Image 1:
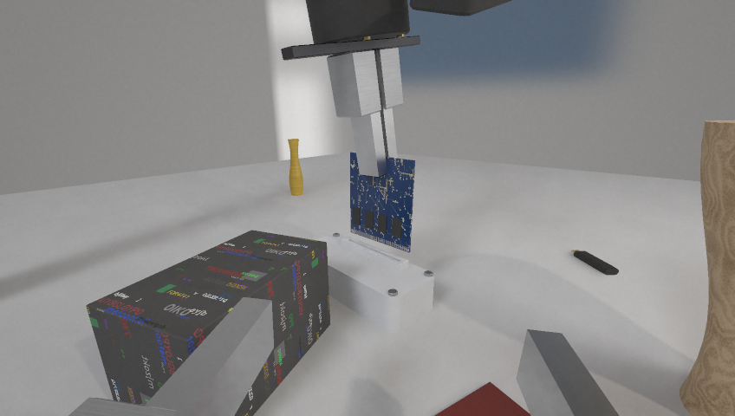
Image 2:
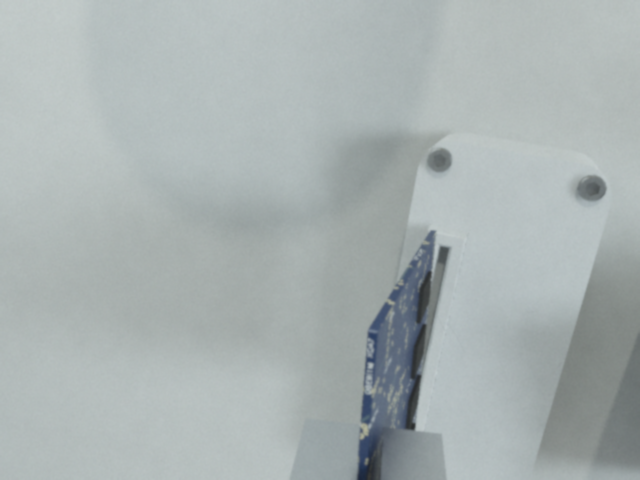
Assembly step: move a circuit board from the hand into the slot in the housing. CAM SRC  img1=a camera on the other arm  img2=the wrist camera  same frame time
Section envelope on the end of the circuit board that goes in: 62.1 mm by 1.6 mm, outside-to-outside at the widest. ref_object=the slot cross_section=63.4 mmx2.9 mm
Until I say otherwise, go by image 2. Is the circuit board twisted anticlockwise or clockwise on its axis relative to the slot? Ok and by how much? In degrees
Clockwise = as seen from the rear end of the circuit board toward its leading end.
Anticlockwise, 5°
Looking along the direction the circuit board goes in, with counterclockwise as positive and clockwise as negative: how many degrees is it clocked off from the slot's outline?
5°
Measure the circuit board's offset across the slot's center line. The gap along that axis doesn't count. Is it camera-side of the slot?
Yes.
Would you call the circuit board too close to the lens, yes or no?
Yes
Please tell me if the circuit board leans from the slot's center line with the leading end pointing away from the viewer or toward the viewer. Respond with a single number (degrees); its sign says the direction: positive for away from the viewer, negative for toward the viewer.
1
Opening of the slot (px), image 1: (372, 248)
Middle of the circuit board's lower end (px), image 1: (378, 241)
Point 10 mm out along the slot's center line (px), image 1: (372, 237)
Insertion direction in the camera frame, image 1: [0.01, 0.96, 0.29]
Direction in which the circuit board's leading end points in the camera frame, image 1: [-0.01, 0.95, 0.31]
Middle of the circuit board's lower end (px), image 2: (422, 340)
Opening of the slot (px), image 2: (422, 350)
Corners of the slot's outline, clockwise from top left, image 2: (438, 246), (449, 248), (407, 444), (398, 441)
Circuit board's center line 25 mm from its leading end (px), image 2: (406, 382)
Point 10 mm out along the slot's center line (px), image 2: (416, 366)
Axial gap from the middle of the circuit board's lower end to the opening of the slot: 9 mm
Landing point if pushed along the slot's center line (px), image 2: (426, 328)
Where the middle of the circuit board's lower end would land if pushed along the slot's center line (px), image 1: (378, 251)
